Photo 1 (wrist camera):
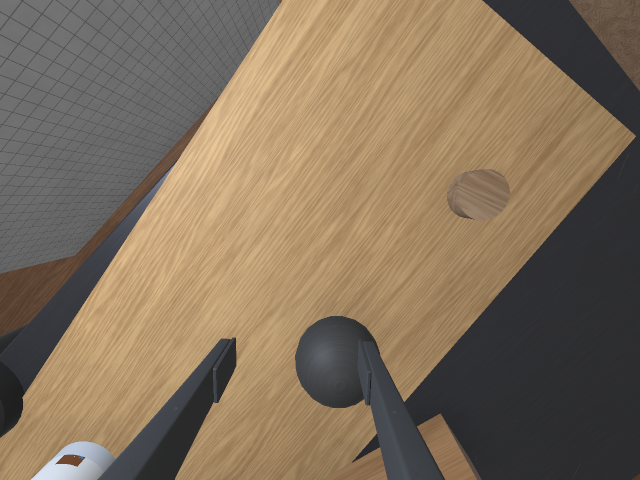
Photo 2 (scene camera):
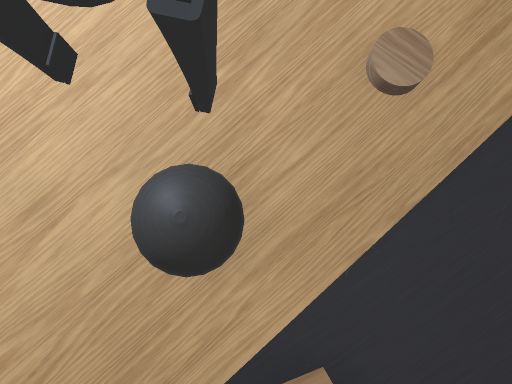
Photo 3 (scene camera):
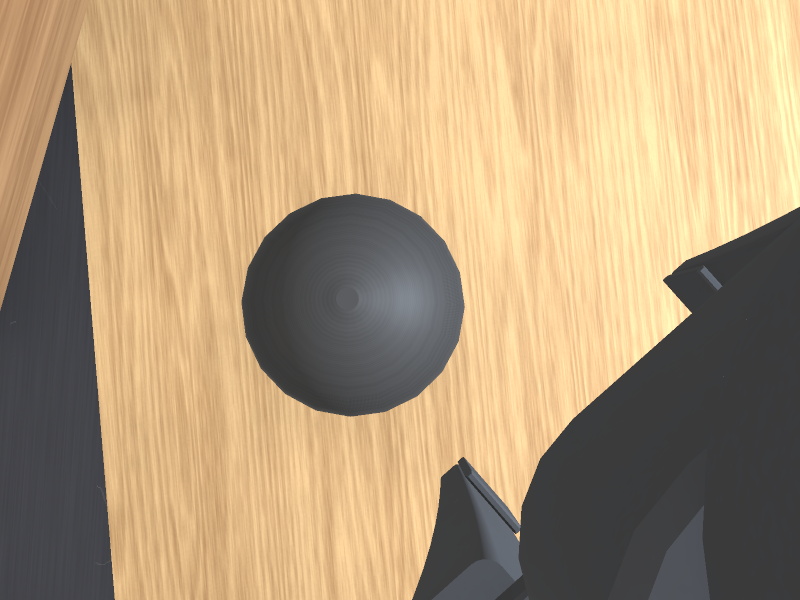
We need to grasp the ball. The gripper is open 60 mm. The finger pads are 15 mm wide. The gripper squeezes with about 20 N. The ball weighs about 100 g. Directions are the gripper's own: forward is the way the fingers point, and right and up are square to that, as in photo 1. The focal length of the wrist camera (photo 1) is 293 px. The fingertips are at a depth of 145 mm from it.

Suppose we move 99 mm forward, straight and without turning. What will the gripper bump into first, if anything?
Nothing
